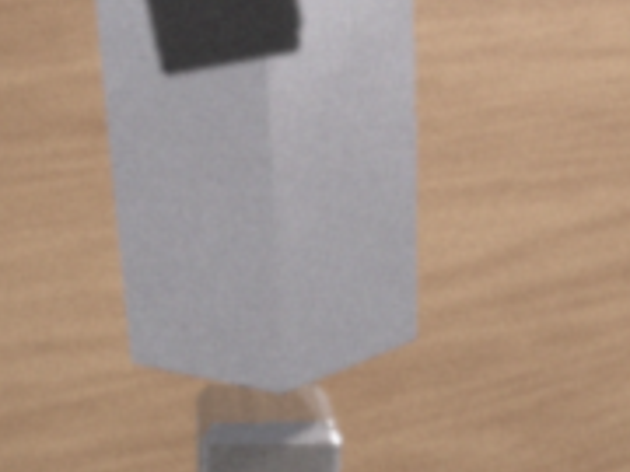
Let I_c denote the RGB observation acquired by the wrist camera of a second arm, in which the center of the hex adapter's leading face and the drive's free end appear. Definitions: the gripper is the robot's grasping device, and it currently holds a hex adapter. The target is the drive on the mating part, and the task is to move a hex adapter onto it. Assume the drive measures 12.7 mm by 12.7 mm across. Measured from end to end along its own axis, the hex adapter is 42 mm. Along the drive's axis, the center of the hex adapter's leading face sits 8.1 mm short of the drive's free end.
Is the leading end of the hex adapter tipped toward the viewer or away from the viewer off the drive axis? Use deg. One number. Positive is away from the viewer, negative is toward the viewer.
9
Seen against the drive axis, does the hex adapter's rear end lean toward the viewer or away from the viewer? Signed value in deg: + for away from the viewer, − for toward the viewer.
-9
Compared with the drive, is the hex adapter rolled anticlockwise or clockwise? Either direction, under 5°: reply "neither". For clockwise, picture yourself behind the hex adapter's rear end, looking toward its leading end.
neither
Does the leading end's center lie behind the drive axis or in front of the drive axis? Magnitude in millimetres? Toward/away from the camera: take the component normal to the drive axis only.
in front, 0.2 mm
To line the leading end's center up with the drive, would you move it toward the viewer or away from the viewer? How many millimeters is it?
away, 0.2 mm
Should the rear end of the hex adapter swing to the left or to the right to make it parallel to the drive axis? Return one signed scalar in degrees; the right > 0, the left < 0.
4
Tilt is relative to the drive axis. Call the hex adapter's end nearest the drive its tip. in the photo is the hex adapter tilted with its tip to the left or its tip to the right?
right
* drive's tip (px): [266, 401]
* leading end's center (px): [268, 319]
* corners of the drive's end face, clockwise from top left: [207, 382], [315, 381], [330, 422], [210, 424]
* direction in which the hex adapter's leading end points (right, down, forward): [0.08, 0.96, 0.27]
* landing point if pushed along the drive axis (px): [266, 402]
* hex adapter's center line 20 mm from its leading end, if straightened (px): [271, 97]
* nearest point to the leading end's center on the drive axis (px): [268, 318]
